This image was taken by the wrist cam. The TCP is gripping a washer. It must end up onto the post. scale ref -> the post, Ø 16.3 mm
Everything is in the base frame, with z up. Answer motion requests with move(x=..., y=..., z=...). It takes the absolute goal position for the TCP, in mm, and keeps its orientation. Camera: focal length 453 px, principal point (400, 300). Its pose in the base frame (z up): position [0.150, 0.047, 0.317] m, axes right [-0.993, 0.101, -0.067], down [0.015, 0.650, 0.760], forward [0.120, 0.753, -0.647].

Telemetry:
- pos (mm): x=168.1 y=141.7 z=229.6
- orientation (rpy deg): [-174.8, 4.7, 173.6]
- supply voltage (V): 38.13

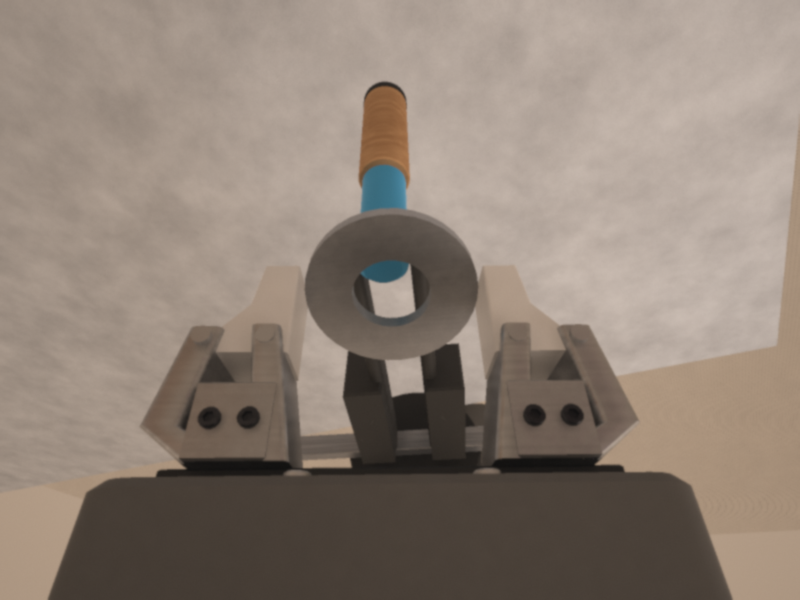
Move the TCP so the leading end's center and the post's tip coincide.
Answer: move(x=171.7, y=143.3, z=220.9)
